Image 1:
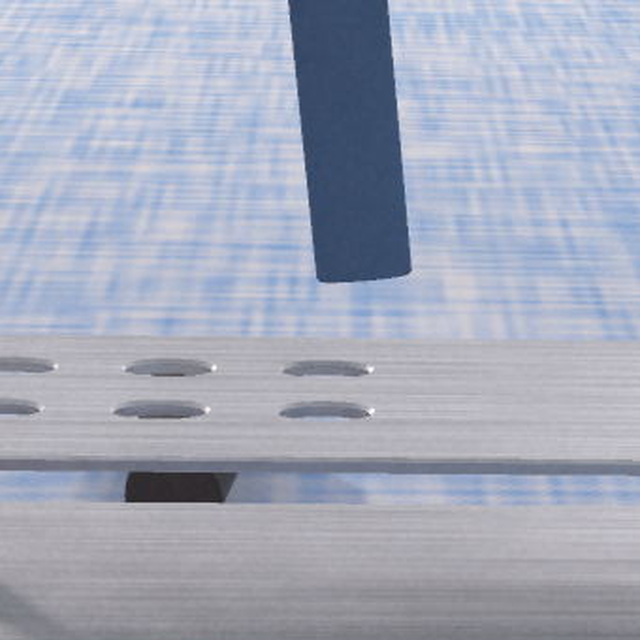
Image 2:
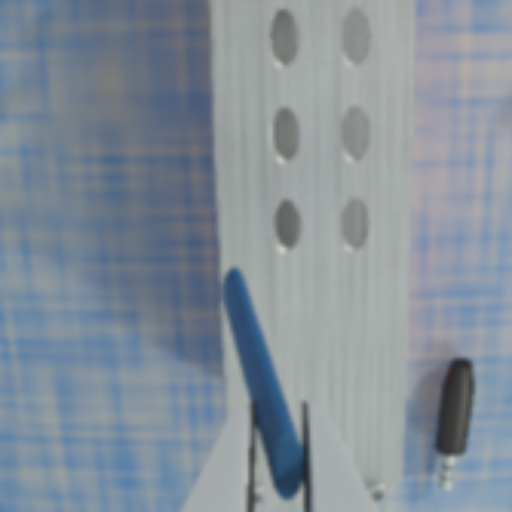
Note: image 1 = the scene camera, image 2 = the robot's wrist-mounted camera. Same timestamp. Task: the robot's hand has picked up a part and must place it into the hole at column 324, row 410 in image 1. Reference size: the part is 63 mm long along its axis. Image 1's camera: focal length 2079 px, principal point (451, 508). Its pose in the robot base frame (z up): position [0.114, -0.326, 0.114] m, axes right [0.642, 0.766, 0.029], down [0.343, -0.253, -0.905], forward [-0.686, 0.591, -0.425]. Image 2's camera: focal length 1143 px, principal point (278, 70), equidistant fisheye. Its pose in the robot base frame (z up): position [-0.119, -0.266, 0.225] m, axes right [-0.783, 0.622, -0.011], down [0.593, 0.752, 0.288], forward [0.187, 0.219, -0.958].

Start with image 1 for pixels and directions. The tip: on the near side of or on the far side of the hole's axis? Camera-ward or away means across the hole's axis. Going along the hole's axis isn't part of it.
Near side

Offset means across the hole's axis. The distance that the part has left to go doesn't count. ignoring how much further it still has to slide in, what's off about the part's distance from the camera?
it's too close

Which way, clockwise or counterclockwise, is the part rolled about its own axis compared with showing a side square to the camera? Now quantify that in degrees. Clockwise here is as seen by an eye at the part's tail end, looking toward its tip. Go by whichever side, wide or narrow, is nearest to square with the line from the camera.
2.0° clockwise

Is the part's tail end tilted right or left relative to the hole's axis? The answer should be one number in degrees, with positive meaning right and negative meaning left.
-6.0

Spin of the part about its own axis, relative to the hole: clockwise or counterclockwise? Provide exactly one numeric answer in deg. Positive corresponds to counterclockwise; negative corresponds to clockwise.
-1.1

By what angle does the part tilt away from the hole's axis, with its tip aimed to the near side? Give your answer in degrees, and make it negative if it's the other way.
9.2

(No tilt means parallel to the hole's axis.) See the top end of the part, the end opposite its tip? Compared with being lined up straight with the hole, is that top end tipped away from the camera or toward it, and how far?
Away from the camera, 9.2 degrees.
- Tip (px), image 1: (364, 278)
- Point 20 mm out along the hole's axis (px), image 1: (325, 242)
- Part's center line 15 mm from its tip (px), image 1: (350, 135)
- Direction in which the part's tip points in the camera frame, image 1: [0.08, 0.96, 0.28]
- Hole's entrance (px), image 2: (286, 226)
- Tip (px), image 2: (234, 292)
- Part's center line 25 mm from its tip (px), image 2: (251, 349)
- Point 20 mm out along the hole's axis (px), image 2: (286, 272)
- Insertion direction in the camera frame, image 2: [0.01, -0.29, 0.96]
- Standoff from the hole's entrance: 19.2 mm
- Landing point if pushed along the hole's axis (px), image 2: (239, 246)
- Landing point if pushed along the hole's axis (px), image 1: (362, 444)

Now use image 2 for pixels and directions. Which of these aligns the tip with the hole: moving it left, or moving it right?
Right

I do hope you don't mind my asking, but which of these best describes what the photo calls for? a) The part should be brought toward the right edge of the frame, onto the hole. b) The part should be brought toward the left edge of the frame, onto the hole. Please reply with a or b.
a
